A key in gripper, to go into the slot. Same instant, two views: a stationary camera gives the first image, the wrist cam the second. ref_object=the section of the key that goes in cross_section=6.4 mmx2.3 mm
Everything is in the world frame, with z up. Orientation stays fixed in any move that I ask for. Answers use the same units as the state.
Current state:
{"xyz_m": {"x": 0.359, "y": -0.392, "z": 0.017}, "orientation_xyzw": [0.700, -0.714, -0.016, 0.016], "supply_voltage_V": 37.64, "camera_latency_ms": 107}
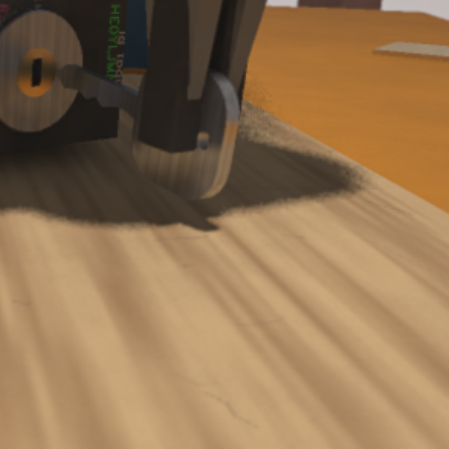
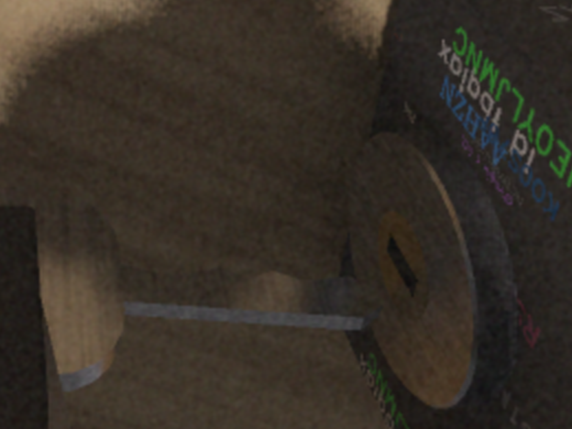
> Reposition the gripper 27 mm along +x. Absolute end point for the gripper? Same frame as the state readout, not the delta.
{"x": 0.386, "y": -0.392, "z": 0.017}

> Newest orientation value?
[0.700, -0.714, -0.016, 0.016]
